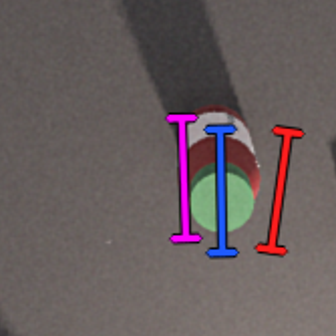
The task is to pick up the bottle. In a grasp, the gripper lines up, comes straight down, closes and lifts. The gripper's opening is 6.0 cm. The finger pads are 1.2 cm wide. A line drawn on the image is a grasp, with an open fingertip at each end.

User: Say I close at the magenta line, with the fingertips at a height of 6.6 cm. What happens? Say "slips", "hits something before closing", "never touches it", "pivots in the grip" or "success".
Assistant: slips
